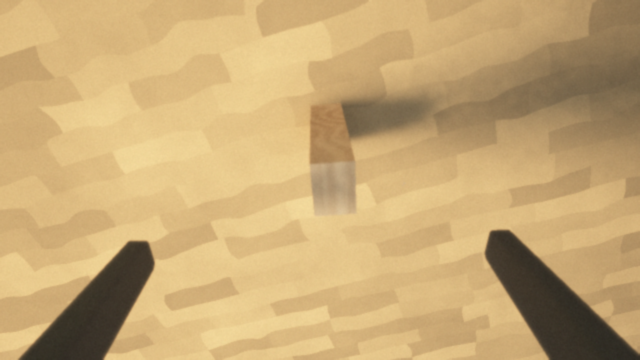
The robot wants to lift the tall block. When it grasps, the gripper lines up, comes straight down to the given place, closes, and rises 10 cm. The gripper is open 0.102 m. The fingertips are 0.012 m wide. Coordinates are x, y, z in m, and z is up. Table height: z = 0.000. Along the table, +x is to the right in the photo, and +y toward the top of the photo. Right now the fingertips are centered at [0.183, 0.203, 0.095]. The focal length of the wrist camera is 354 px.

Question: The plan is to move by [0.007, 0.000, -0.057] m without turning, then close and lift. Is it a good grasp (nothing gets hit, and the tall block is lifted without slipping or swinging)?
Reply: Yes

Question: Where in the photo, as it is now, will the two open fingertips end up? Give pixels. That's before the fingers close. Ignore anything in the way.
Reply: [219, 170] and [447, 163]

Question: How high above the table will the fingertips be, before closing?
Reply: 0.038 m
